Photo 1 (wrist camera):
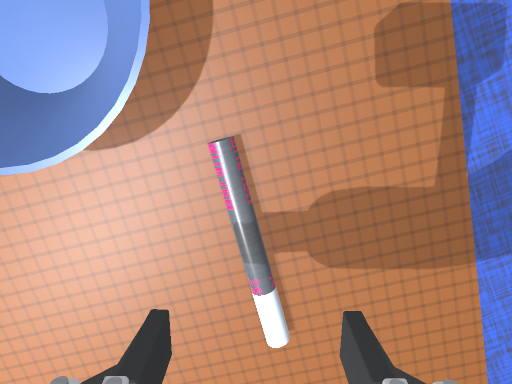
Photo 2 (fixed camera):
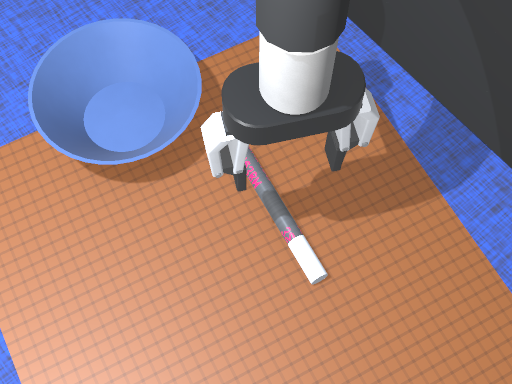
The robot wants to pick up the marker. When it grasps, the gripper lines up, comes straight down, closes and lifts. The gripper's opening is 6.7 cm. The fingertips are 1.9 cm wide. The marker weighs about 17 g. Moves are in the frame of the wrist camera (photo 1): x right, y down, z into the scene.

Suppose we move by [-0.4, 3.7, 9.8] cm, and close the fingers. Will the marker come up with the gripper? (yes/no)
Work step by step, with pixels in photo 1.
Open fingertips: [201, 326] and [299, 327]
Their height above the table: 0.5 cm
Way in: clear.
The fingers overlap it by 1.1 cm from their tips.
Width at the pads: 1.8 cm
Once gripped, the pads press on it head-on.
Weight: about 17 g
Center of mass: [252, 248], 6.3 cm horizontally from the middle of where it's gripped
The pads can hold that.
Answer: yes

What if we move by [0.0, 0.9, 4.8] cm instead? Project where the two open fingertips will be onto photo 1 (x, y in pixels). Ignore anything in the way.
[193, 312] and [318, 313]
